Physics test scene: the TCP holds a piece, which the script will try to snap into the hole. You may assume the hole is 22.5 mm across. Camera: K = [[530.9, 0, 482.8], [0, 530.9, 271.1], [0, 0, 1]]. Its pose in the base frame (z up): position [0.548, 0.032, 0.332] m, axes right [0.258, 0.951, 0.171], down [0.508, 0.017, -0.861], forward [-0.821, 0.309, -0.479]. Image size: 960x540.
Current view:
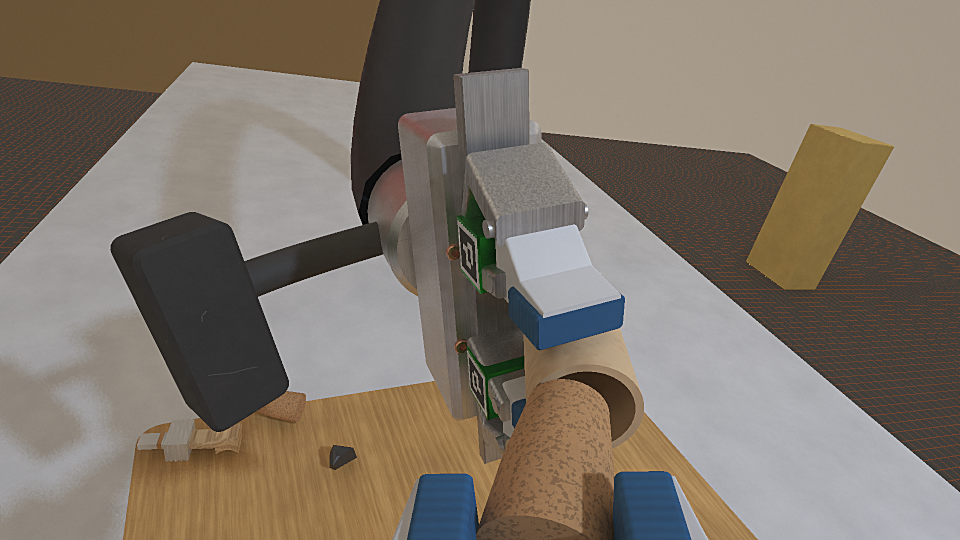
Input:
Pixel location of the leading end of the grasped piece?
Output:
(567, 410)
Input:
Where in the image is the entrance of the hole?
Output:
(584, 411)
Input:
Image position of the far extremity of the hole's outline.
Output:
(590, 448)
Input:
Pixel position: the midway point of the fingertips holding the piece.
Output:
(544, 517)
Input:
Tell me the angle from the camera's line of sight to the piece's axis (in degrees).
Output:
45°
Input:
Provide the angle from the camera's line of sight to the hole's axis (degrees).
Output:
42°
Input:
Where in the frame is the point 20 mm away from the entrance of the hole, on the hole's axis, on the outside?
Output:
(597, 483)
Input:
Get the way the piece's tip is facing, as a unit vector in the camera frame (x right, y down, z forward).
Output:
[0.26, -0.50, 0.83]
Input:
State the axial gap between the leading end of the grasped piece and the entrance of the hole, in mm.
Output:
2.6 mm
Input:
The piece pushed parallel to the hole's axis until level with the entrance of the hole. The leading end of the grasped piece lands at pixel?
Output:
(566, 402)
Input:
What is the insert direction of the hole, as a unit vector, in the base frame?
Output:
[-0.95, 0.31, -0.03]
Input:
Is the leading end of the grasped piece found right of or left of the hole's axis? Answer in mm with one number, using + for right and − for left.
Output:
-3.6
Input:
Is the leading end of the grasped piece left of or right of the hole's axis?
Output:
left
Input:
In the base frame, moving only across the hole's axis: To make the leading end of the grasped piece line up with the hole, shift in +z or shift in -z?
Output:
-z
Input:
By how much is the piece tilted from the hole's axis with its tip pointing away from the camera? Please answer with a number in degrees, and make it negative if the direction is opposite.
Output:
-1
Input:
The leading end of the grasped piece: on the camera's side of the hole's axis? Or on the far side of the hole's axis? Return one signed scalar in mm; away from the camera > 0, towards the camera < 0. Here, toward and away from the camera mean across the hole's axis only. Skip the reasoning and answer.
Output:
-3.2
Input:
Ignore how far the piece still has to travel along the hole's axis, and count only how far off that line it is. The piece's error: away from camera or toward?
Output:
Toward the camera.
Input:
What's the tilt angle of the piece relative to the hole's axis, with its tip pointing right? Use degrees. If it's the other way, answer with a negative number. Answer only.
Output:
13
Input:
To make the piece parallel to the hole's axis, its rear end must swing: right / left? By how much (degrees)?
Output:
right, 13°
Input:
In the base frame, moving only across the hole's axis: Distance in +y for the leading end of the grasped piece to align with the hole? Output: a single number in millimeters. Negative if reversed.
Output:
4.3
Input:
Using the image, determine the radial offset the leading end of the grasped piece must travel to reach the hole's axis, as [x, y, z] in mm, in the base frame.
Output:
[1.5, 4.3, -1.7]
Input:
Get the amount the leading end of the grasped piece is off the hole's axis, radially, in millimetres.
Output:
4.9 mm
